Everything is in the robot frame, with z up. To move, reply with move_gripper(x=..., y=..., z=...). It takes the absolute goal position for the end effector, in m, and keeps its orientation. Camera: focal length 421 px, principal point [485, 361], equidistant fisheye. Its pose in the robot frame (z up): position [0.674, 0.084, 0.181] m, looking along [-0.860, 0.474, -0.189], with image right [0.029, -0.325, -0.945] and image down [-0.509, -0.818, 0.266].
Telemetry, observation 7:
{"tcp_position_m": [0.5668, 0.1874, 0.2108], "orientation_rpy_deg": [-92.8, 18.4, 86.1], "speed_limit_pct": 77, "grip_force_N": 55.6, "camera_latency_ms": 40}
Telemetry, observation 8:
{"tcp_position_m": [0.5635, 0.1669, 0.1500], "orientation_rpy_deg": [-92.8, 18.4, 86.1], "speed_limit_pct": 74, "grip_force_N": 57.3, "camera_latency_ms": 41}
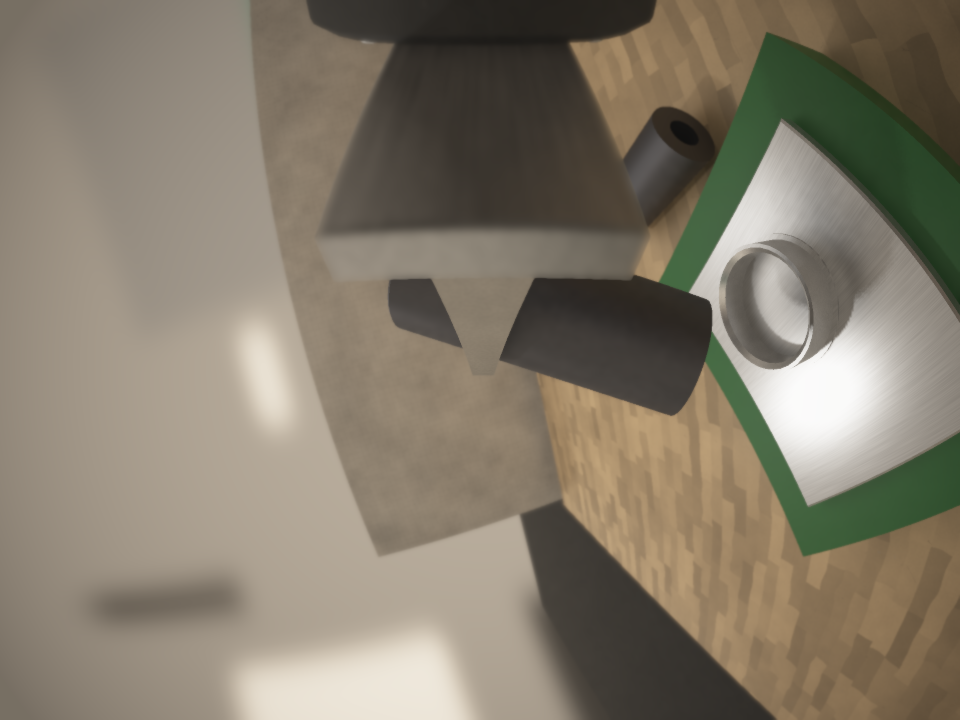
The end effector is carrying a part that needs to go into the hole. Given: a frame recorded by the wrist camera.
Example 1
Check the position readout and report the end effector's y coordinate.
0.1669
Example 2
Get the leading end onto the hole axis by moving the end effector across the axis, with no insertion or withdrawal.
move_gripper(x=0.5731, y=0.1702, z=0.1500)
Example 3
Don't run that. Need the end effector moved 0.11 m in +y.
move_gripper(x=0.5635, y=0.2769, z=0.1500)
